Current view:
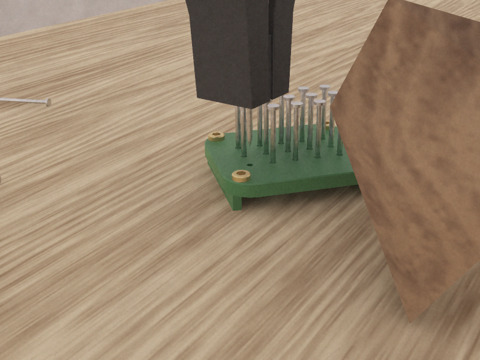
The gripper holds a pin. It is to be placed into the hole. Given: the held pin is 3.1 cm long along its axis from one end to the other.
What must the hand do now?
It's lined up and straight, so slide it straight in.
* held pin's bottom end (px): (249, 146)
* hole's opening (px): (250, 165)
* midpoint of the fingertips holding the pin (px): (243, 94)
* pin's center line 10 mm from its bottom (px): (249, 118)
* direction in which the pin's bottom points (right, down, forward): [0.01, 0.91, 0.41]
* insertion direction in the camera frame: [0.02, 0.91, 0.42]
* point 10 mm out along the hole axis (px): (249, 137)
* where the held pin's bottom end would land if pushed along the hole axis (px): (250, 165)
